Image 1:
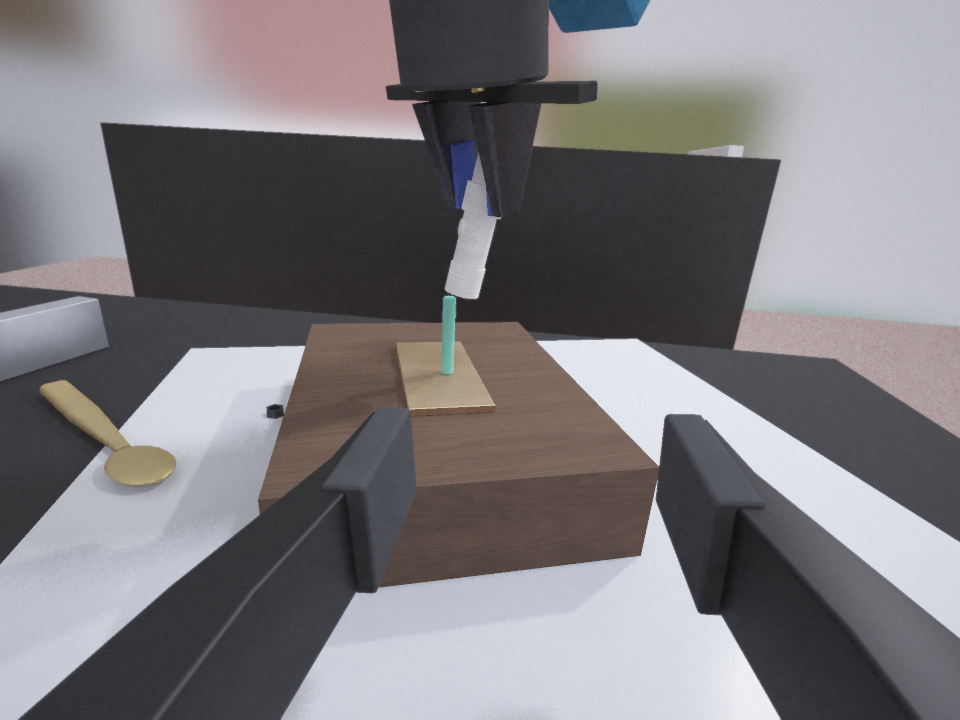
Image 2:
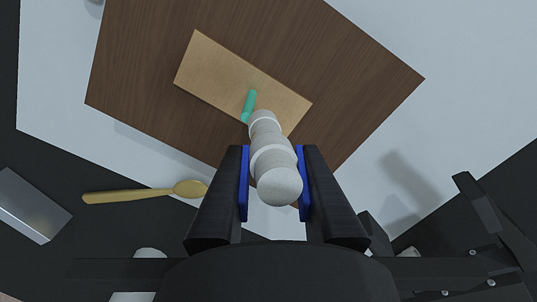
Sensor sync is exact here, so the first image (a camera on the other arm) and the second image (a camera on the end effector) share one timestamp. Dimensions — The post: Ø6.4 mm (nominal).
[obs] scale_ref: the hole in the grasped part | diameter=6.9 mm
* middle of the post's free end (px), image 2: (245, 118)

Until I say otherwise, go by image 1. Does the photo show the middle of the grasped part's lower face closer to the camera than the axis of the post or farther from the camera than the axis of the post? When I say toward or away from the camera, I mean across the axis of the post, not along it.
closer

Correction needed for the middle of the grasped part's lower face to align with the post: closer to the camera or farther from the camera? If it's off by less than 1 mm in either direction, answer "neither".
farther
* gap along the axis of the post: 4 mm
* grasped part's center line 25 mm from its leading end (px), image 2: (267, 140)
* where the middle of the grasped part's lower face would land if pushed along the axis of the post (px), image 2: (263, 120)
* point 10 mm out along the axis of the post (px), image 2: (243, 126)
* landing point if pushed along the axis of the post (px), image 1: (461, 301)
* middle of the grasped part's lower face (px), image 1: (461, 293)
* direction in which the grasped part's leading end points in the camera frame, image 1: [-0.25, 0.90, 0.37]

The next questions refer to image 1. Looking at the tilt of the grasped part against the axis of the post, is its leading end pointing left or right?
left
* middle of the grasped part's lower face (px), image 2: (262, 123)
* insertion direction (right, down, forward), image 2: [0.05, -0.54, 0.84]
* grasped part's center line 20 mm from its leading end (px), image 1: (471, 252)
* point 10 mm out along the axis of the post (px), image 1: (450, 276)
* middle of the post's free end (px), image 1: (449, 296)

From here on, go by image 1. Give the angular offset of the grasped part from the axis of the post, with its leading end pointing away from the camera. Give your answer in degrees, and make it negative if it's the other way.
1

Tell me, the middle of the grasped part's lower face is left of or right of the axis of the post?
right

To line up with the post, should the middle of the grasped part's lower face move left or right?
left

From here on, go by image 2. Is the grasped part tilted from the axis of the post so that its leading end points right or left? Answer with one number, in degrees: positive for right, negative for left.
-7

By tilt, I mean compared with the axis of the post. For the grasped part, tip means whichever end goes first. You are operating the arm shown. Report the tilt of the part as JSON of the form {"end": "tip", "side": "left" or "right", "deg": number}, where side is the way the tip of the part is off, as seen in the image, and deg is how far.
{"end": "tip", "side": "left", "deg": 7}
